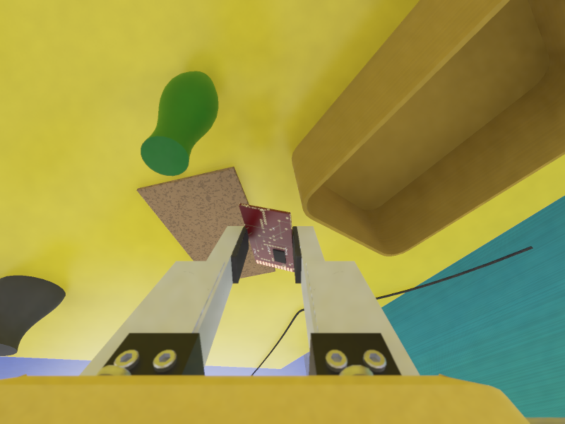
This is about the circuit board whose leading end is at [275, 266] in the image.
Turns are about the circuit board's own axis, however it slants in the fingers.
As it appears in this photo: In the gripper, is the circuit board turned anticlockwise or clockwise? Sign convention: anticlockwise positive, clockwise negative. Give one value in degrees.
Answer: -18

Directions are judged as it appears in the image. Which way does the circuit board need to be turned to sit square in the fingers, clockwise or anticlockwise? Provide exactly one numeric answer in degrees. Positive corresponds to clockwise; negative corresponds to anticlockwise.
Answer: -18

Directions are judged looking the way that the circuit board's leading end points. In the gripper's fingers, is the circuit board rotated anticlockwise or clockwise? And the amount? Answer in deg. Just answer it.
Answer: clockwise, 18°

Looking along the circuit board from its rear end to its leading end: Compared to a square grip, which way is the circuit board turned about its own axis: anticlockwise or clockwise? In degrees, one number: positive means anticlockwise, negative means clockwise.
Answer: -18
